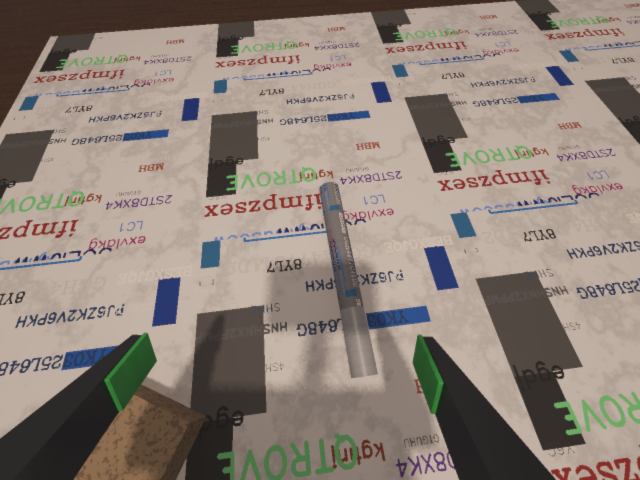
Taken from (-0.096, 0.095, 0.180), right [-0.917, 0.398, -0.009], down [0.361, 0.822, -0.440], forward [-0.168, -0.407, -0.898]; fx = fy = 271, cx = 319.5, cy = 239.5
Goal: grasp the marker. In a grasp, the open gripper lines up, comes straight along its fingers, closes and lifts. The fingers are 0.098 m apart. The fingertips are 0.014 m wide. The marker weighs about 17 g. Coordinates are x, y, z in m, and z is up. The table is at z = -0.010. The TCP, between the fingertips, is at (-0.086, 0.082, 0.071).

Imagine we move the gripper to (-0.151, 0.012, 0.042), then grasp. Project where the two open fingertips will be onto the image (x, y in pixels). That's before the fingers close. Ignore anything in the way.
(270, 195) and (429, 195)

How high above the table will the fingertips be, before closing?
0.052 m

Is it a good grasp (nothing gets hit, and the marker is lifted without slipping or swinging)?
No

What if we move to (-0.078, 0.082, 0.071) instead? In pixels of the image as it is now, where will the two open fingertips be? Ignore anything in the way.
(131, 355) and (396, 357)

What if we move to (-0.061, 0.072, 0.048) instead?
(122, 353) and (339, 355)

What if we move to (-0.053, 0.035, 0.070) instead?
(58, 273) and (287, 274)
